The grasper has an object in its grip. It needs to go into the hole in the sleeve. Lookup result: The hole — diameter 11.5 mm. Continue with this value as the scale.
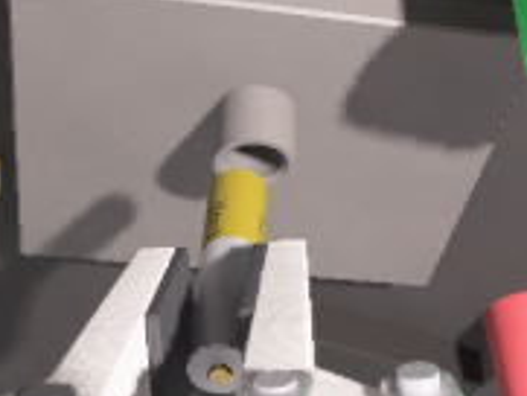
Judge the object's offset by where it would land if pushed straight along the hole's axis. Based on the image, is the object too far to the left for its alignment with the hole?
Yes

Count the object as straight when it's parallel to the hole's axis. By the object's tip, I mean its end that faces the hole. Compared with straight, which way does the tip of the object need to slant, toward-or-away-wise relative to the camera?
Toward the camera

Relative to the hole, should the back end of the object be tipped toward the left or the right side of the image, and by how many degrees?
Toward the right side, 2 degrees

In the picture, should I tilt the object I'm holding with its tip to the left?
Yes

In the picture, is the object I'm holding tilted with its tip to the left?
No

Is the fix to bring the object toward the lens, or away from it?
Away from the lens, 12 mm.

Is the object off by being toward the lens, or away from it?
Toward the lens, 12 mm.

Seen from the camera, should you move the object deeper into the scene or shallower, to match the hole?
Deeper
